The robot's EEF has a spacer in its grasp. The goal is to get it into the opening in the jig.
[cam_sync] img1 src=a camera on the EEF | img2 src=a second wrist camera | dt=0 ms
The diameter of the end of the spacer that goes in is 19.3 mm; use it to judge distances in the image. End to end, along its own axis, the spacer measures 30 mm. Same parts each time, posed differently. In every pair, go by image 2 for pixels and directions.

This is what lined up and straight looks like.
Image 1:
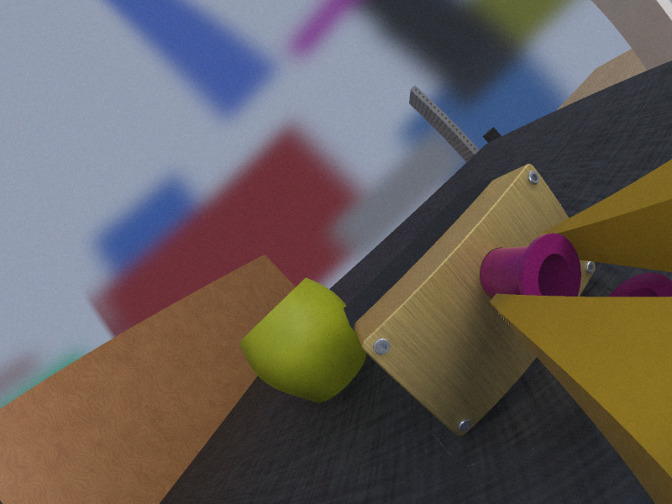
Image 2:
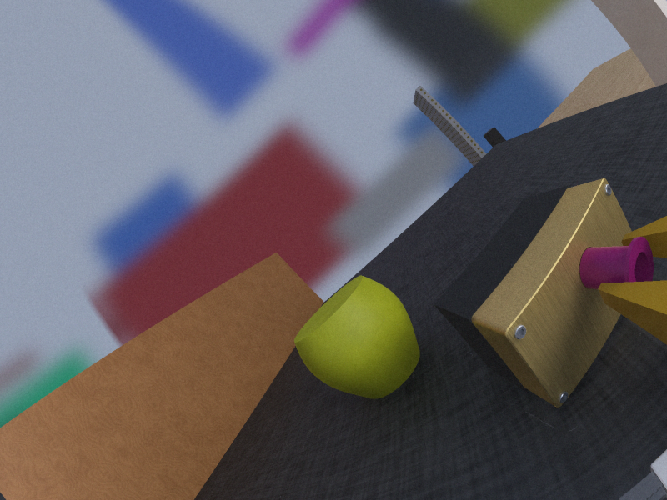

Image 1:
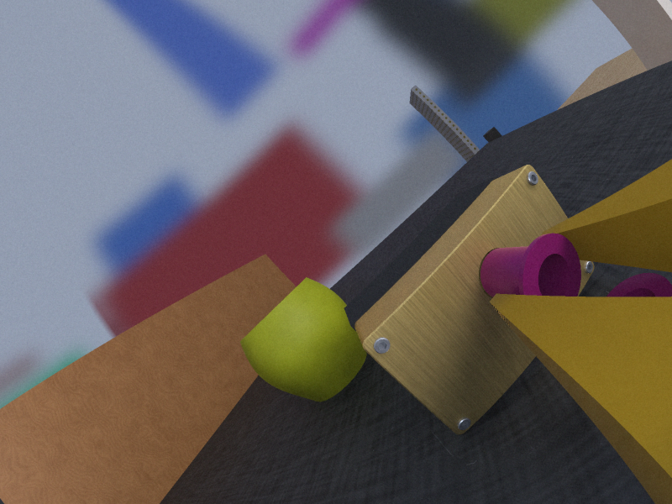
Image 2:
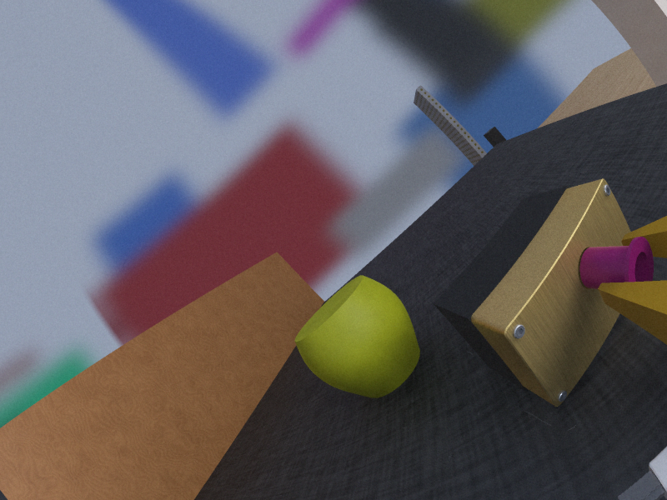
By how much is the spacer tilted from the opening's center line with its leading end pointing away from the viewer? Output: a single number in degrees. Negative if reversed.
0

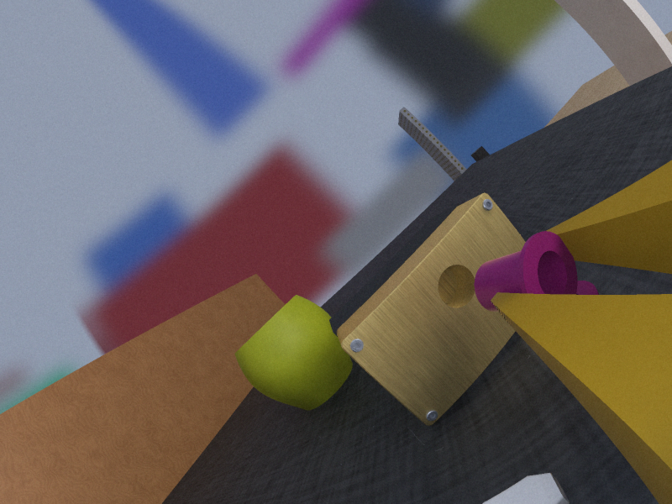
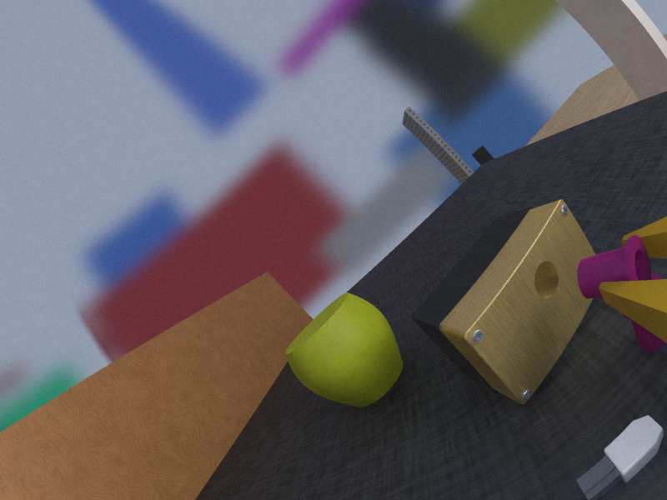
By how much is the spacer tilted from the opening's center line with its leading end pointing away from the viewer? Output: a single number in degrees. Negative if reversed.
-3
